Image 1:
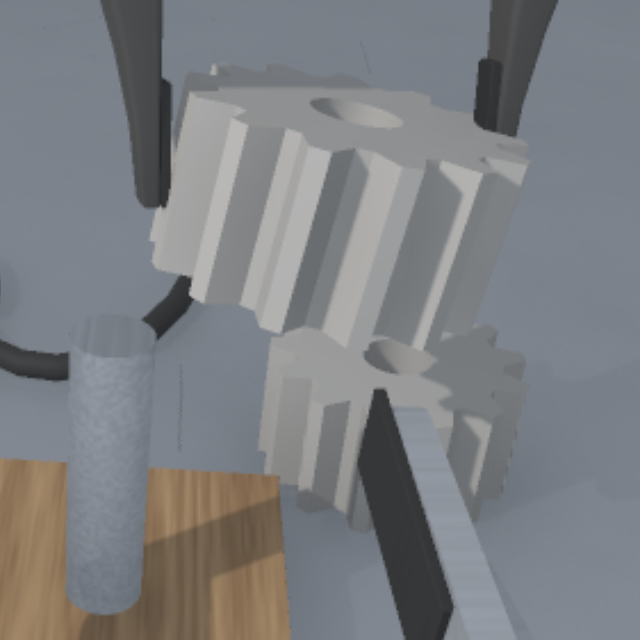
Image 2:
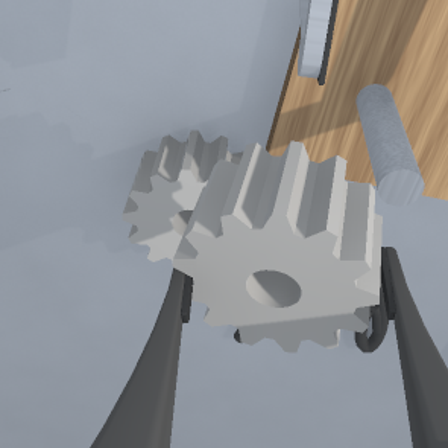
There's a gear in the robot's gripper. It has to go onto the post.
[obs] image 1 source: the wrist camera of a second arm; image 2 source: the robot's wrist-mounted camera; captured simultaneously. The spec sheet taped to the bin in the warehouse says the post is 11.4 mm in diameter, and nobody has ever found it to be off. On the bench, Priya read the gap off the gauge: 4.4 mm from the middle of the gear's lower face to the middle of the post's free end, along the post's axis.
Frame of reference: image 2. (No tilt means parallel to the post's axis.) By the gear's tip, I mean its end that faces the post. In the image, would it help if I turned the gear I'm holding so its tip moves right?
No
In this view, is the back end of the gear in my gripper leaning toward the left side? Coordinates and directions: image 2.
Yes
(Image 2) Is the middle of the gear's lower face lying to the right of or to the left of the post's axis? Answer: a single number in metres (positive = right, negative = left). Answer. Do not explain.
-0.0277
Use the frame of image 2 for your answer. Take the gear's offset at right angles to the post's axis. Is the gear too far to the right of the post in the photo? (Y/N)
N
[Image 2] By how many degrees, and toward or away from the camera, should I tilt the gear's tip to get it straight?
2 degrees, away from the camera.
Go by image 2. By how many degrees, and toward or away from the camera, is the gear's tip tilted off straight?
2 degrees, toward the camera.
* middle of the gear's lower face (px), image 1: [308, 277]
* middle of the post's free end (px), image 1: [113, 335]
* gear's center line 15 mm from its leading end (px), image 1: [339, 171]
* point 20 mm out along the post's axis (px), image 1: [118, 195]
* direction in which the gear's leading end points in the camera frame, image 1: [-0.16, 0.86, 0.48]
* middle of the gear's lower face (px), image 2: [290, 213]
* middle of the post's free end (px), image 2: [401, 188]
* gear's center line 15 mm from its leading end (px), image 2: [279, 260]
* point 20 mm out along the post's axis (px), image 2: [418, 245]
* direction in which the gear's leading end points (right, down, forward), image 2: [0.17, -0.56, 0.81]
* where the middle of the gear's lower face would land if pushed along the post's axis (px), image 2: [289, 201]
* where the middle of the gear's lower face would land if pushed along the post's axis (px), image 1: [304, 306]
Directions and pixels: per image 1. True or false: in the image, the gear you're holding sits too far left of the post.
False
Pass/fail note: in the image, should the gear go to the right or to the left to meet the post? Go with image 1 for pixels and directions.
To the left
